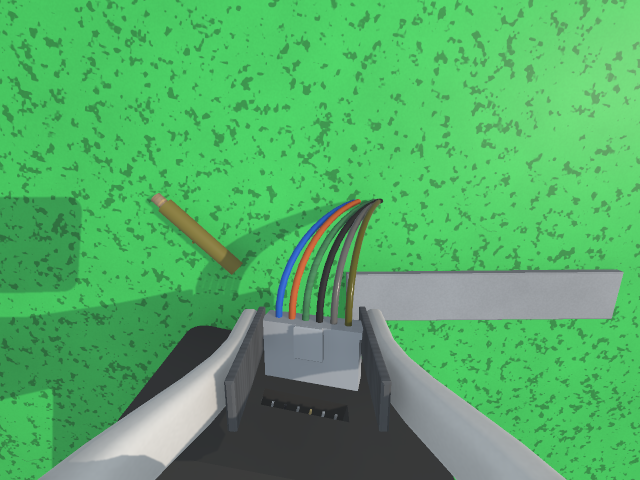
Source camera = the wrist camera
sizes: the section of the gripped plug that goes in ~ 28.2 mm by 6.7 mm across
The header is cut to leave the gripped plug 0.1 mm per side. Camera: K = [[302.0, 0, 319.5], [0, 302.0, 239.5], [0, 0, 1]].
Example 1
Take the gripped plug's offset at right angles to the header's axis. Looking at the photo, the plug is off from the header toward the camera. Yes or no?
Yes

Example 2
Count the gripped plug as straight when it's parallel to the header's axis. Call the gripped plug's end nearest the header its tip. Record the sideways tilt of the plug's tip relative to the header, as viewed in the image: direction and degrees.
Right, 14°

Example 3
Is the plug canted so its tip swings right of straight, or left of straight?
Right

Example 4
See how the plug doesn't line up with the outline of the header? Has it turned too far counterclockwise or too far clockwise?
clockwise

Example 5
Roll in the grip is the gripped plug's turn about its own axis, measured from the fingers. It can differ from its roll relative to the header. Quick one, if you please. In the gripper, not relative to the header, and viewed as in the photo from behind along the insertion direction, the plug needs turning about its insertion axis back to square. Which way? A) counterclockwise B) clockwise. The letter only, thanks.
A

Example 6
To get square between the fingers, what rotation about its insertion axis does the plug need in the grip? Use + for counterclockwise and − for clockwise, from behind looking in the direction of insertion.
15°
